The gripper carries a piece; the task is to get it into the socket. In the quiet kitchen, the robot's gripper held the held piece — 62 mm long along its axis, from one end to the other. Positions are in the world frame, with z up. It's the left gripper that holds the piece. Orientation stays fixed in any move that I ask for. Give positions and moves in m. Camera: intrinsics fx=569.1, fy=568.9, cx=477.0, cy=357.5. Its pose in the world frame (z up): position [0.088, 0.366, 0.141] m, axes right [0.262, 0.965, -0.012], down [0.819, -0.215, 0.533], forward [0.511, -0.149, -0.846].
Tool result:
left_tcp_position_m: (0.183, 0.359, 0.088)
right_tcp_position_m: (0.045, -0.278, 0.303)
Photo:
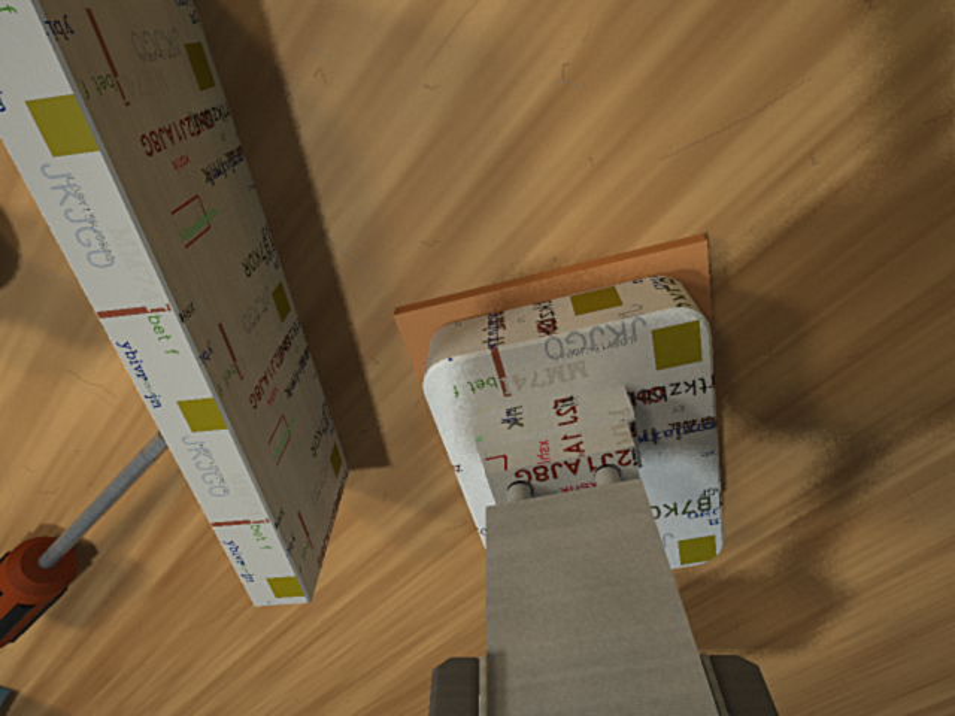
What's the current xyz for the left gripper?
(0.183, 0.359, 0.088)

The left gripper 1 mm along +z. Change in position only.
(0.000, 0.000, 0.001)
